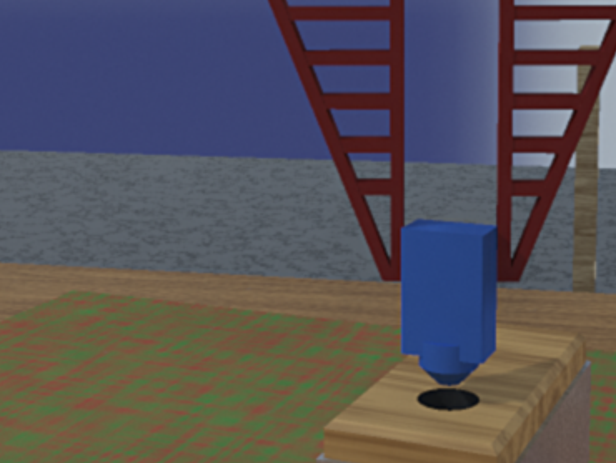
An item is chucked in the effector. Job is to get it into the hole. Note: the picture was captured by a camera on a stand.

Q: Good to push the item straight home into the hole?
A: Yes. It's lined up and straight, so guide it straight in.

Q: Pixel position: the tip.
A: [448, 381]

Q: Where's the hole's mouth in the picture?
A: [448, 399]

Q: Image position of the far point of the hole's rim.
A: [448, 387]

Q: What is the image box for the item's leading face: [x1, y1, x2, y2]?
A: [436, 377, 461, 386]

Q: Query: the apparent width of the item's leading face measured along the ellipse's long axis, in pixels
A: 25 px

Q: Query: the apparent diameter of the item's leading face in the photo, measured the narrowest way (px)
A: 9 px

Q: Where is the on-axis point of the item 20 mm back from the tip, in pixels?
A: [449, 280]

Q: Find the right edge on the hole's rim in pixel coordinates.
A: [479, 399]

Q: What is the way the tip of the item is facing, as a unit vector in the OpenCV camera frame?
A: [0.01, 0.99, 0.15]

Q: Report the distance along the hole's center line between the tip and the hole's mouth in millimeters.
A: 3.5 mm

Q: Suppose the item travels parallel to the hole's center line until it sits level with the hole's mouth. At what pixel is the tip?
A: [448, 399]
